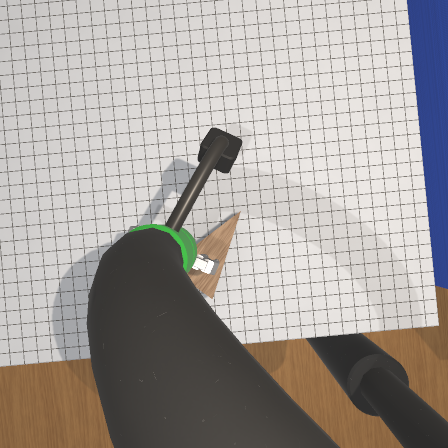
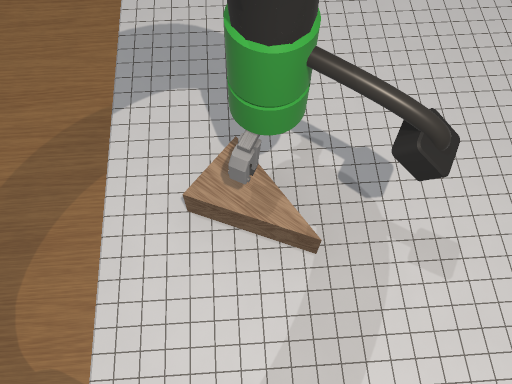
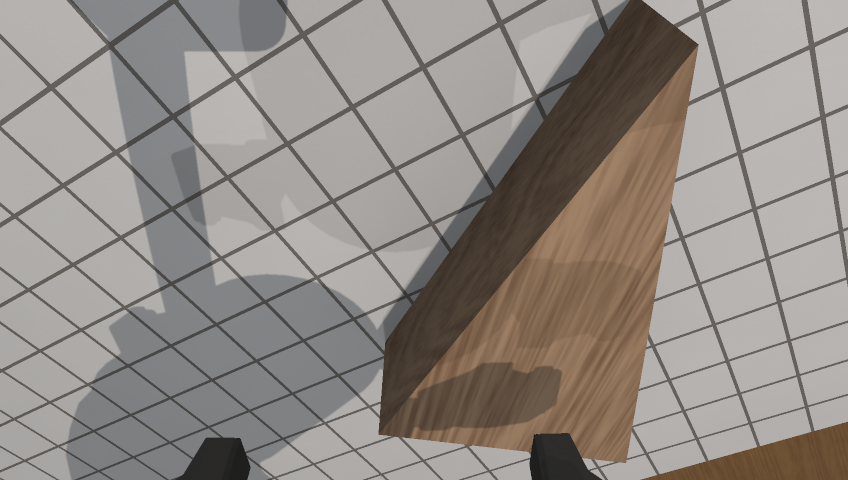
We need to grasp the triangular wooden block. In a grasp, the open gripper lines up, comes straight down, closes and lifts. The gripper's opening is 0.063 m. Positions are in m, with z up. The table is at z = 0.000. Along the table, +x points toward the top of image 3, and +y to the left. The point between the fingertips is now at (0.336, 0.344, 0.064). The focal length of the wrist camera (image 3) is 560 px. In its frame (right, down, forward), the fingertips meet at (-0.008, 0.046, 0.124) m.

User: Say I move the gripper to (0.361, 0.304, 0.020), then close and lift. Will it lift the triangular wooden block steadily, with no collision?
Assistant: Yes

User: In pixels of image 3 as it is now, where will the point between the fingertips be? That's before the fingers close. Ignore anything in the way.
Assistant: (546, 242)

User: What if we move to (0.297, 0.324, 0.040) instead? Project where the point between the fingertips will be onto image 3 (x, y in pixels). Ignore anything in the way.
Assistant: (463, 456)
